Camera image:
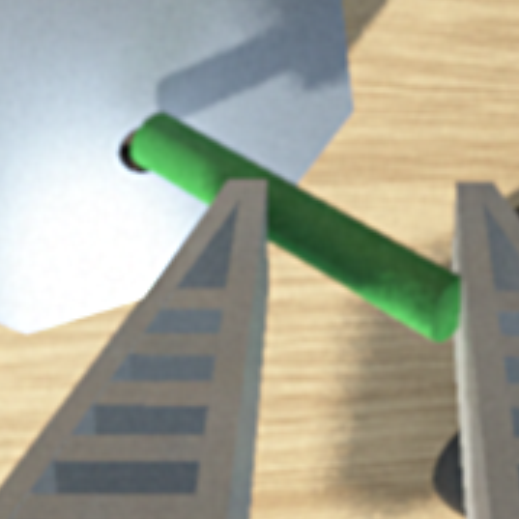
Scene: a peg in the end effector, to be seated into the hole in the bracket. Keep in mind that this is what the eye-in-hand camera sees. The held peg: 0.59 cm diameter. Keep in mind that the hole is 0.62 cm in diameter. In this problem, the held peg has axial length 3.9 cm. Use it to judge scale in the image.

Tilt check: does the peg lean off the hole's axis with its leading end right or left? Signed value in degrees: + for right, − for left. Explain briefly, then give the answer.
Leading end at (153, 138)
30 mm back along its center line: (371, 264)
If it were straight, that would be at (223, 334)
The difference has a component of 166.5 px right
At about 11.41 px/mm, that's 166.5 / 11.41 = 14.6 mm
Its rear end leans asin(14.6 / 30) = 29° that way, so its leading end points left
So: -29
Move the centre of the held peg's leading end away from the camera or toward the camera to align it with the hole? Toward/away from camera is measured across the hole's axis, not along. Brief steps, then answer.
Leading end at (153, 138), hole at (146, 149)
Gap along the axis ≈ 4.3 mm
Pushed straight in, it lands at (145, 116)
Its miss has a component of 31.3 px toward the camera
Scale that way ≈ 7.62 px/mm
Offset = 31.3 / 7.62 = 4.1 mm
So: Away
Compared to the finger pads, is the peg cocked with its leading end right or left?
Left
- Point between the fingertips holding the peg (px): (360, 235)
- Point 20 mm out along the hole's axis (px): (187, 267)
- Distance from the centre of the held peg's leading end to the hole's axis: 4.2 mm
